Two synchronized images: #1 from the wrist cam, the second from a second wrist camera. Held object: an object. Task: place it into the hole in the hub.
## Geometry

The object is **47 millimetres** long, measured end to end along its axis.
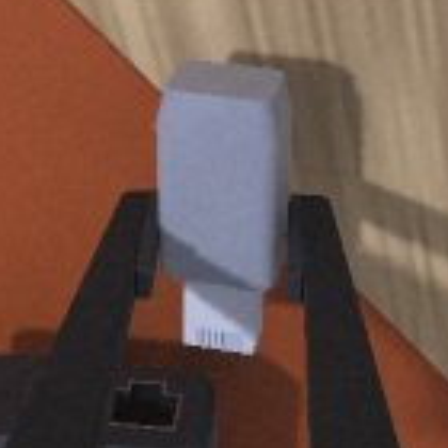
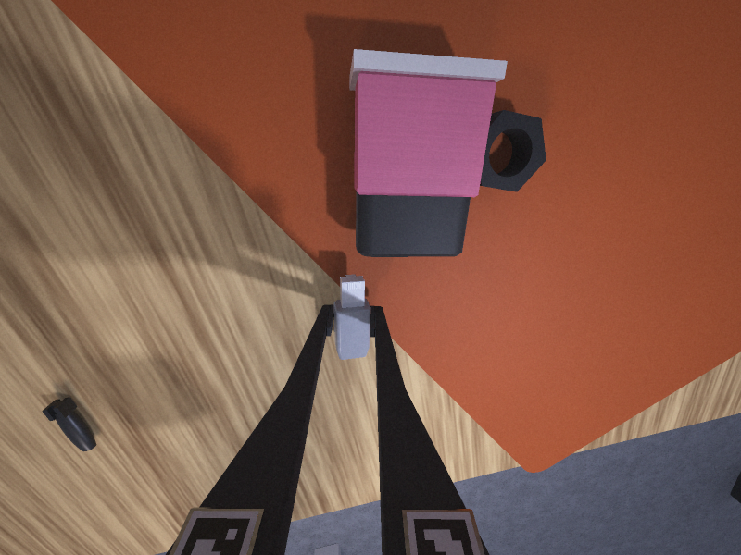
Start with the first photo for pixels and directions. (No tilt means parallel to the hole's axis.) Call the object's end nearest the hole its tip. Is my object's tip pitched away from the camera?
No.

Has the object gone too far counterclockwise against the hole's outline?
No

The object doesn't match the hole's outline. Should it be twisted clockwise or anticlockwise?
anticlockwise

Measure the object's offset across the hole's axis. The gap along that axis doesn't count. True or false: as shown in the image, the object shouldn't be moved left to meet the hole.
False
